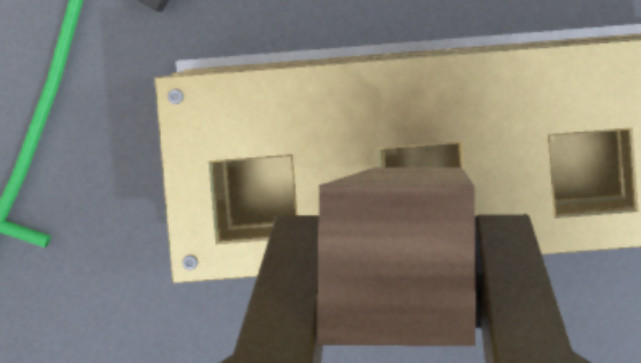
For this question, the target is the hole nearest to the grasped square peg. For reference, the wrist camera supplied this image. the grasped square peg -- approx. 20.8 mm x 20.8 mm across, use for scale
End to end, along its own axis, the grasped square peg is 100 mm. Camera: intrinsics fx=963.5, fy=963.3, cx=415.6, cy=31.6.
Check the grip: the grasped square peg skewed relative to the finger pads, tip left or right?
Right
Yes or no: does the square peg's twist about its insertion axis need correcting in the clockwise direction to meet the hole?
No
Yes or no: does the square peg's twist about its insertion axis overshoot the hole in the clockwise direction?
Yes
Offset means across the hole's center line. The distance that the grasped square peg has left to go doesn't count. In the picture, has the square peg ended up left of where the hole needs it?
Yes
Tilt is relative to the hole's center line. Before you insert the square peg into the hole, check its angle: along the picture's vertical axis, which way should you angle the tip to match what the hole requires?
Up
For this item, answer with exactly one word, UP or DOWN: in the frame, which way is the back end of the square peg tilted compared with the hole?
UP
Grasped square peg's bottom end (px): (417, 212)
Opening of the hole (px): (423, 186)
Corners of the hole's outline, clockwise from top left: (380, 149), (460, 143), (466, 222), (386, 229)
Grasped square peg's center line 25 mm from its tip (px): (414, 220)
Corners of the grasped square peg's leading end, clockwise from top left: (373, 167), (461, 167), (462, 257), (373, 257)
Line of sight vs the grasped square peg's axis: 4°
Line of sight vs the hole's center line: 11°
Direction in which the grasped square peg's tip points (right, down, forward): [0.03, 0.12, 0.99]
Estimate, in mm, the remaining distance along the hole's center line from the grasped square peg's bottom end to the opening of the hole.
Unclear from nearly end-on: about 15 to 42 mm. A side view would help.
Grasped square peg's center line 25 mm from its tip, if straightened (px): (417, 237)
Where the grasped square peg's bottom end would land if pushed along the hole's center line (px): (418, 186)
